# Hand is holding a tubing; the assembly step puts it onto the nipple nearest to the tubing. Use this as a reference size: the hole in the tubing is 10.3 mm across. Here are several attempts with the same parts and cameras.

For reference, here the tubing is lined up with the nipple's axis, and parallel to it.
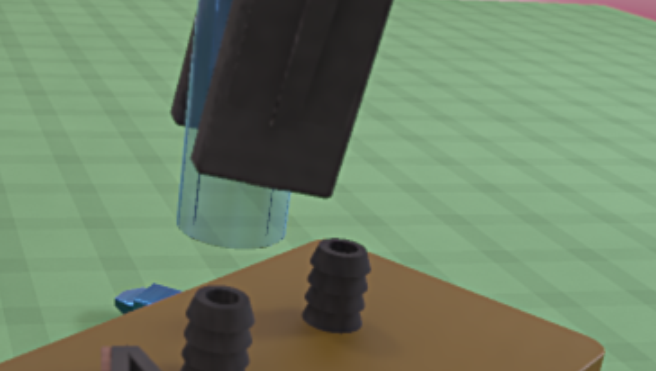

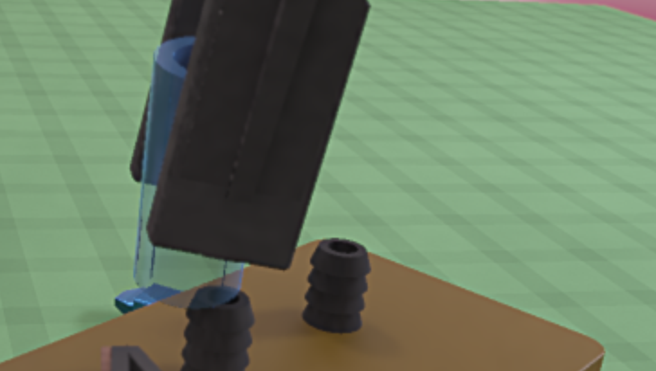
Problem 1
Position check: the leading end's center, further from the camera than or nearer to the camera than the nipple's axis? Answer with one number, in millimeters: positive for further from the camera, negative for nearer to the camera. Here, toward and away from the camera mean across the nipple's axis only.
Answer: -1
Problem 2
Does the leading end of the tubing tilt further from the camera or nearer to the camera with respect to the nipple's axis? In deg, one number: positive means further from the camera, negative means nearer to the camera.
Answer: 10
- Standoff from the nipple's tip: 3 mm
